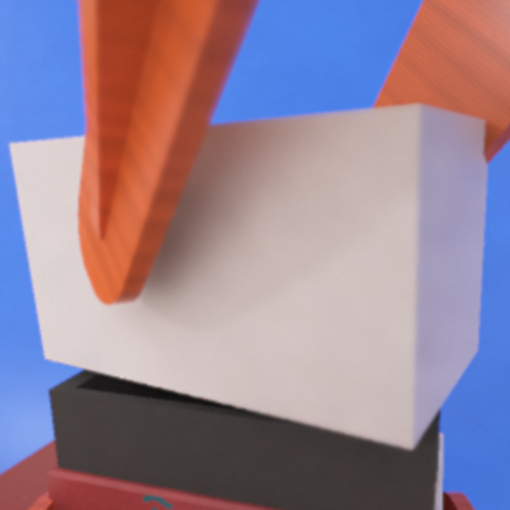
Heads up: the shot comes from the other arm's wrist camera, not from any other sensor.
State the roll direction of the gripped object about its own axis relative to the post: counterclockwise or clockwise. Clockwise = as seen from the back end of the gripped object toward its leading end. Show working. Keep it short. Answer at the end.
Across its leading end, its midline runs from [122, 332] to [451, 392]
Matched to the post, that would run from [92, 345] to [458, 370]
So it's rolled about 15° clockwise
=> Clockwise
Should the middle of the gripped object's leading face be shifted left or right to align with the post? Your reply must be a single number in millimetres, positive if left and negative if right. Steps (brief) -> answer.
Leading end at [256, 356], post at [257, 375]
Gap along the axis ≈ 3.1 mm
Pushed straight on, it lands at [256, 376]
Its miss has a component of 0.6 px left
Scale that way ≈ 6.78 px/mm
Offset = 0.6 / 6.78 = 0.1 mm
=> -0.1
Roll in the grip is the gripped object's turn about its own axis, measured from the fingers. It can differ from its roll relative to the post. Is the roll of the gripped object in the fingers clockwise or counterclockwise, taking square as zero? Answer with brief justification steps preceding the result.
Across its leading end, its midline runs from [122, 332] to [451, 392]
Square in the fingers, that would run from [172, 317] to [407, 426]
So it's rolled about 22° counterclockwise
=> Counterclockwise
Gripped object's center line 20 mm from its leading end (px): [247, 218]
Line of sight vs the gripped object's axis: 69°
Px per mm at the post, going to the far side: 2.7
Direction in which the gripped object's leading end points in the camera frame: [0.04, 0.97, 0.25]
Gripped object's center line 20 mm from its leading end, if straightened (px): [253, 218]
